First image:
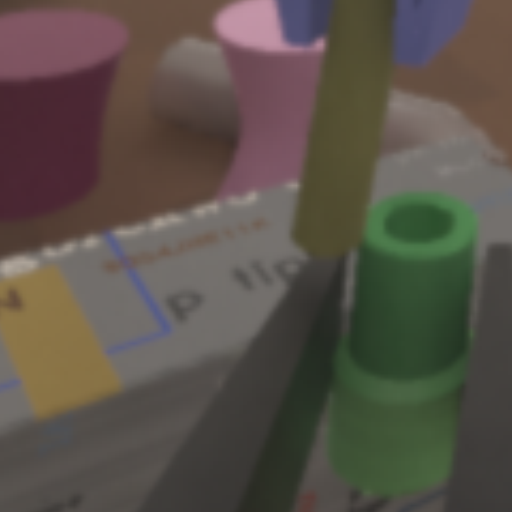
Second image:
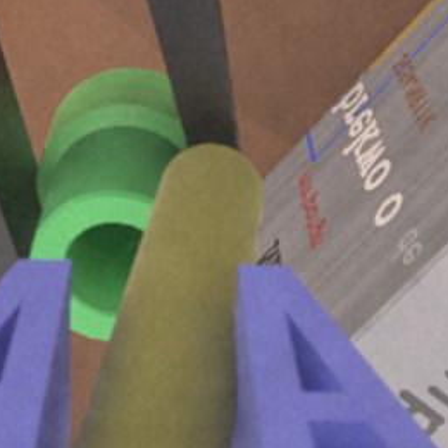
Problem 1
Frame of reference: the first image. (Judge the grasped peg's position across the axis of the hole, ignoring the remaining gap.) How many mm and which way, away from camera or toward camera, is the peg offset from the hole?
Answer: 4 mm toward the camera.

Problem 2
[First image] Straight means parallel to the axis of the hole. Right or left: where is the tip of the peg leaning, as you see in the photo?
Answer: left

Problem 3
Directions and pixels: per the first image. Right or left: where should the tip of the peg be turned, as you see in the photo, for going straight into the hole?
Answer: right

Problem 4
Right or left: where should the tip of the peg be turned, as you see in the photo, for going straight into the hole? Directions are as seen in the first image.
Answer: right

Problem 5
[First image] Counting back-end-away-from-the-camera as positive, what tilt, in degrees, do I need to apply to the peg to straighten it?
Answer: 3 degrees

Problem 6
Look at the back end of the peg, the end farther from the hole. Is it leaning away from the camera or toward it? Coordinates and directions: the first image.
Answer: Toward it

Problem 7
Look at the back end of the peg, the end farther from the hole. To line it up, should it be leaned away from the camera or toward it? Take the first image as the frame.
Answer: Away

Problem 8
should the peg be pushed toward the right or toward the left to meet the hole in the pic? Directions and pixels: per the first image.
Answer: toward the right
